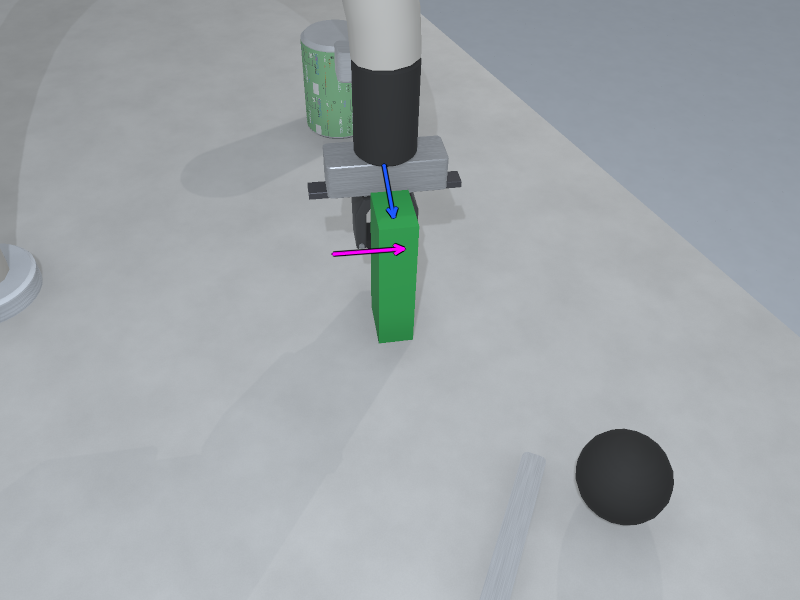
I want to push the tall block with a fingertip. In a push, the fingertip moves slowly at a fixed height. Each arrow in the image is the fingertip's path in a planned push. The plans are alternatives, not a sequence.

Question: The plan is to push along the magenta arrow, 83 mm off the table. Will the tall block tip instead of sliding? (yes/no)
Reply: yes

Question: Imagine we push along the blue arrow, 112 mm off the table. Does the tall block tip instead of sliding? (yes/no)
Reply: yes
